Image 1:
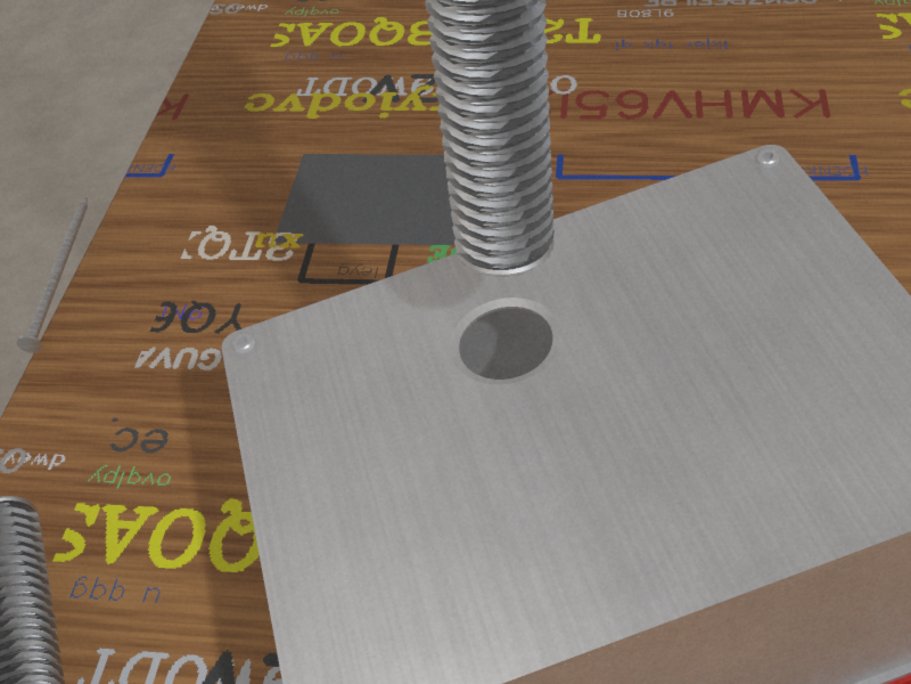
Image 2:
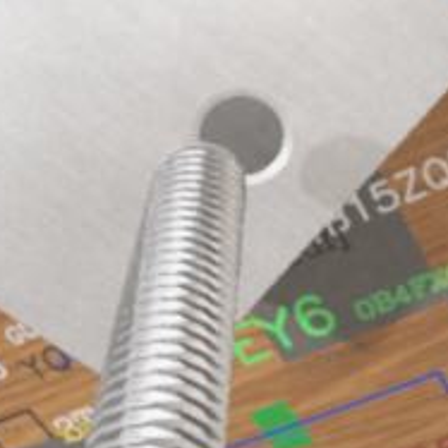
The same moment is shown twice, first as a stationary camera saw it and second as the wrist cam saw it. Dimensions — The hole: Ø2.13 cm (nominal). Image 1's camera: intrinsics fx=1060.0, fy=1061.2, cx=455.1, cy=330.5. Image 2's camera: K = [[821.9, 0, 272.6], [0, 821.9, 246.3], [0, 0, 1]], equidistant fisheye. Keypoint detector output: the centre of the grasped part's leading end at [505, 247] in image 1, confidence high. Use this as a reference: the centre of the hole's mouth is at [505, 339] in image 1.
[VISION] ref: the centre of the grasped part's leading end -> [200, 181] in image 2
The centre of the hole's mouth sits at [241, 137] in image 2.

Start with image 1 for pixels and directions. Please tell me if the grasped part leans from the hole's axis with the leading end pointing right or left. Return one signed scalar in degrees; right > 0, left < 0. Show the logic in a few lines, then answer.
Leading end at [505, 247]
30 mm back along its center line: [494, 113]
If it were straight, that would be at [477, 126]
The difference has a component of 19.4 px right
At about 5.7 px/mm, that's 19.4 / 5.7 = 3.4 mm
Its rear end leans asin(3.4 / 30) = 7° that way, so its leading end points left
Final answer: -7
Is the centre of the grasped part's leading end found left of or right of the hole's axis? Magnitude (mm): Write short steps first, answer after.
Leading end at [505, 247], hole at [505, 339]
Gap along the axis ≈ 33.4 mm
Pushed straight in, it lands at [529, 355]
Its miss has a component of 20.0 px right
Scale that way ≈ 4.53 px/mm
Offset = 20.0 / 4.53 = 4.4 mm
Final answer: 4.4 mm right
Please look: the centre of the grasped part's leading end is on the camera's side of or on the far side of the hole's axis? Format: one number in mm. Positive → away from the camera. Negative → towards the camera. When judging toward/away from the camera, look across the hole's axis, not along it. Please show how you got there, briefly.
Image 1: leading end at [505, 247], hole at [505, 339]
Image 2: leading end at [200, 181], hole at [241, 137]
Let g be the gap along the axis, d the offset away from image 1's camera, and s the offset to the right in image 1
s ≈ 4.4 mm
In image 1 it looks 17.5 mm out along the axis: 0.66 g + 0.75 d - 0.01 s = 17.5
In image 2 it looks -7.5 mm across the axis (right is positive): 0.77 d - 0.64 s = -7.5
Solving: g = 33.5 mm, d = -6.1 mm
Final answer: -6.1
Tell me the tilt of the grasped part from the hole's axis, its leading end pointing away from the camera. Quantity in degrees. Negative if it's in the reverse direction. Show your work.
If it were straight, the grasped part would be seen about 46° from end-on
It's seen about 52° from end-on
Its rear end leans 52 - 46 = 6° away from the camera, so its leading end points towards the camera
Final answer: -6
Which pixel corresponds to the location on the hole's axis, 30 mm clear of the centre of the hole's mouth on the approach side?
[481, 244]
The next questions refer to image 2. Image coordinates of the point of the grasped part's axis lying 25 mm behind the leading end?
[188, 250]
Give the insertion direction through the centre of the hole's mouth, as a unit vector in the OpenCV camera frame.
[0.00, -0.44, 0.90]
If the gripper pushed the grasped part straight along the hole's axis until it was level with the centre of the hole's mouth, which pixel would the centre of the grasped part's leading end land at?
[211, 132]
